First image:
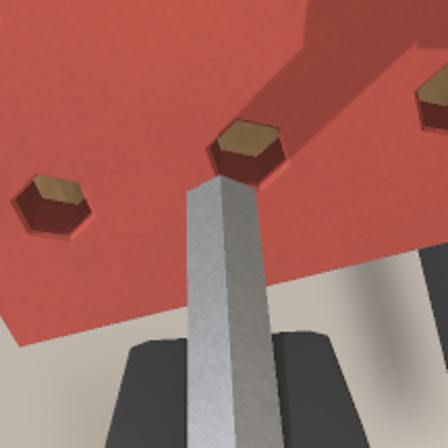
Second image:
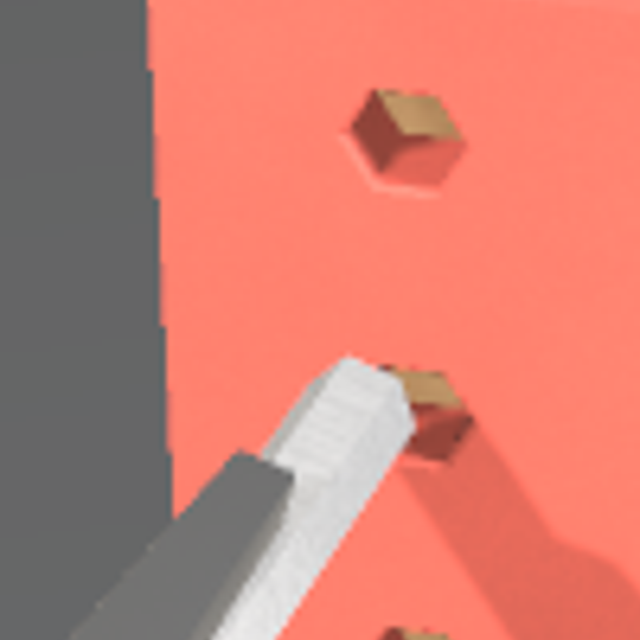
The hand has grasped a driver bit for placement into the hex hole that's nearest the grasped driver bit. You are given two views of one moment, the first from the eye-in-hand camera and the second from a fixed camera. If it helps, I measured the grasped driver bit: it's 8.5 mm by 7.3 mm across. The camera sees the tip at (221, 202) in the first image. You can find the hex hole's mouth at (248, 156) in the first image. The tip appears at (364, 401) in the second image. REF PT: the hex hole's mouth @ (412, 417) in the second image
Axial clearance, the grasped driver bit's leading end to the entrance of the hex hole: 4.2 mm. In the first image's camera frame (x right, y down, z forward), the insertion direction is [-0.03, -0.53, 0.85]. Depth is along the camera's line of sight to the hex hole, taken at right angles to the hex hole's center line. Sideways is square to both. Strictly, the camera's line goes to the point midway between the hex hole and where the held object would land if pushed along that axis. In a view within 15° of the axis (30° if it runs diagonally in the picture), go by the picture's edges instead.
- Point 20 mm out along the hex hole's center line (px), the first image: (256, 265)
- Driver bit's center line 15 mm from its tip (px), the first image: (227, 302)
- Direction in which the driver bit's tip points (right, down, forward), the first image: [-0.06, -0.62, 0.78]
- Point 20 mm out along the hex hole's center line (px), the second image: (341, 578)
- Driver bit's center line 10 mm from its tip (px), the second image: (313, 477)
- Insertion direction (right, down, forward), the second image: [0.23, -0.46, 0.86]
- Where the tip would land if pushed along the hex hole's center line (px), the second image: (379, 369)
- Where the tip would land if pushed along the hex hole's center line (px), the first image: (221, 182)
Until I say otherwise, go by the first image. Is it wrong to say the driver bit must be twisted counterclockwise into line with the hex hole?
No
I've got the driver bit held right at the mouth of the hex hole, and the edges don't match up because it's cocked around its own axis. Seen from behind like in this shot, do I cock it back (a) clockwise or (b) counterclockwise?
b
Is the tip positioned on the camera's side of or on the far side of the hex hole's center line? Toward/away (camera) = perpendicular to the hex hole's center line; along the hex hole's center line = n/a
Far side
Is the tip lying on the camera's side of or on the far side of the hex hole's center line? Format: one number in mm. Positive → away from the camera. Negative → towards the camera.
+3.3
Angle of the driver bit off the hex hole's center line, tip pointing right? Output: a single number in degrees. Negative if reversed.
-1
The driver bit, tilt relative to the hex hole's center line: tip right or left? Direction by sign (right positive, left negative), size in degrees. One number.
-1
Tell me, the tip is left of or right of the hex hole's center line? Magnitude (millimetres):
3.2 mm left
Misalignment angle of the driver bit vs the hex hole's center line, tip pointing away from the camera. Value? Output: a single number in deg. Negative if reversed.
-6
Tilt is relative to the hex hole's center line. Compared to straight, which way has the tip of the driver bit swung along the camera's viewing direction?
Toward the camera
